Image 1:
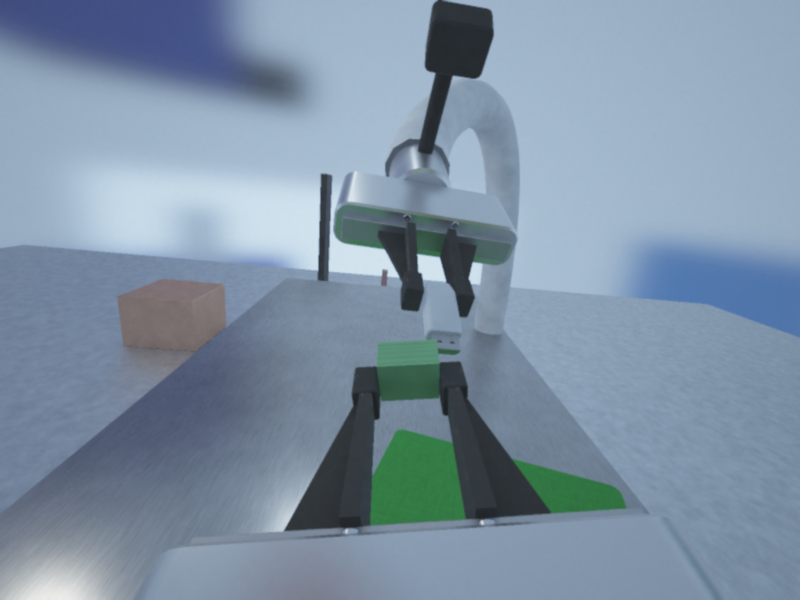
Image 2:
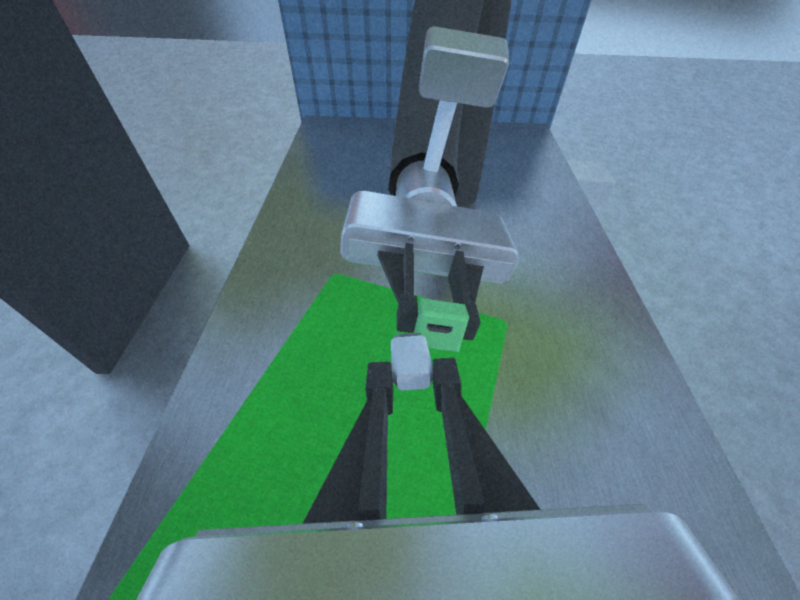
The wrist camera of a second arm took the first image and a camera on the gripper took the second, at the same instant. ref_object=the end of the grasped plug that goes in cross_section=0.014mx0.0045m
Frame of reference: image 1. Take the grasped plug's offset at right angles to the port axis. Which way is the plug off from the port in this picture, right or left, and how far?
Right, 16.1 mm

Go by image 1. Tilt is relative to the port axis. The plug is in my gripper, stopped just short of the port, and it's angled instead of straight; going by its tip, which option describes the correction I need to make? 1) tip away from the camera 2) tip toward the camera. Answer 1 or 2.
2

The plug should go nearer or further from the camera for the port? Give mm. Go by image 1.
Nearer, 6.9 mm.

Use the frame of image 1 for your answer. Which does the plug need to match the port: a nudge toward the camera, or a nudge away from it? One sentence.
It needs a nudge toward the camera.

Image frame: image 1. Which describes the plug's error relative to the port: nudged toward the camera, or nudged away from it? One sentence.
It's nudged away from the camera.
